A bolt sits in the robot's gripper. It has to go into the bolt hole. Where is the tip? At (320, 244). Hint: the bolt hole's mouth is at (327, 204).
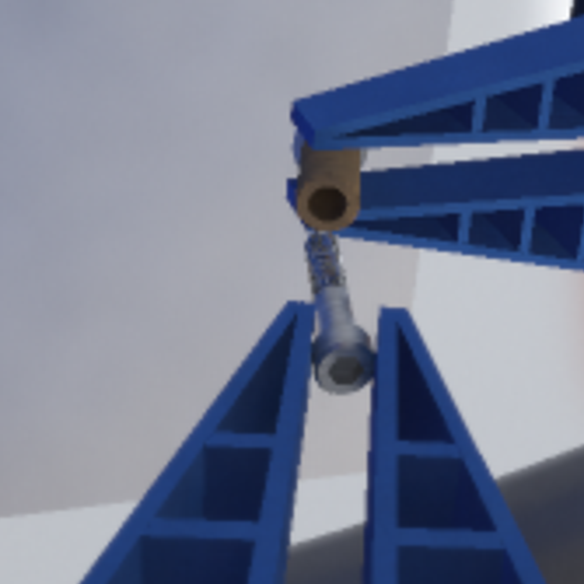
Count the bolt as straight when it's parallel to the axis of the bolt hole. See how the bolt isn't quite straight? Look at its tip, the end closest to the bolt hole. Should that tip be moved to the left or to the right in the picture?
Right

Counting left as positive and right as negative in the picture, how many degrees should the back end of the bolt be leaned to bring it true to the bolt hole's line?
7°

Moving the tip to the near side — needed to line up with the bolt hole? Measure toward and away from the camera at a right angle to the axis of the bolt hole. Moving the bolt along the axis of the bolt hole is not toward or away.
Yes

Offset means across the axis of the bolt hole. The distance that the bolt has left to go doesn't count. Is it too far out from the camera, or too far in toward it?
Too far out from the camera, 4.4 mm.
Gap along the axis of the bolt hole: 4.7 mm
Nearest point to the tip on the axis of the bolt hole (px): (326, 218)
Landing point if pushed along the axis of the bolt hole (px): (321, 229)
